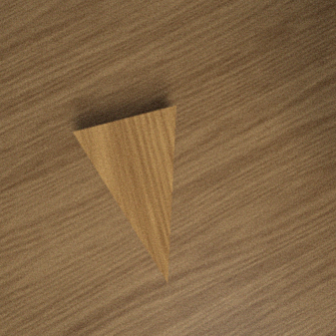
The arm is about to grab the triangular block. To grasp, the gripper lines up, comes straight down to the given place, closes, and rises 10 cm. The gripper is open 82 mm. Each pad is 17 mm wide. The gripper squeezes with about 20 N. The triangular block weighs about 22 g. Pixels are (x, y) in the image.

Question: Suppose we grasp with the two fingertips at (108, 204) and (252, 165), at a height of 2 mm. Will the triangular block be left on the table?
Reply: No.
